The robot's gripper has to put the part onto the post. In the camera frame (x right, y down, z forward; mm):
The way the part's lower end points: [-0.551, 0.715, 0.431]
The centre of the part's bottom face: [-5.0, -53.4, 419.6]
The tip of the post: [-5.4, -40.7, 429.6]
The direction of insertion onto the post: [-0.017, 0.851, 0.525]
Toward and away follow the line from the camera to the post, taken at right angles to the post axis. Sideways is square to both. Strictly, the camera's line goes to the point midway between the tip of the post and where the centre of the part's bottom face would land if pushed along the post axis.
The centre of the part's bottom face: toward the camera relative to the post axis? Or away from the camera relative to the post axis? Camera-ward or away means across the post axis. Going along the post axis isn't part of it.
Toward

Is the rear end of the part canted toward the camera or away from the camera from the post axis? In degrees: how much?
0°

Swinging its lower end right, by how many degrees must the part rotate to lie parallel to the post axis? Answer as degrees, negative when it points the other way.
32
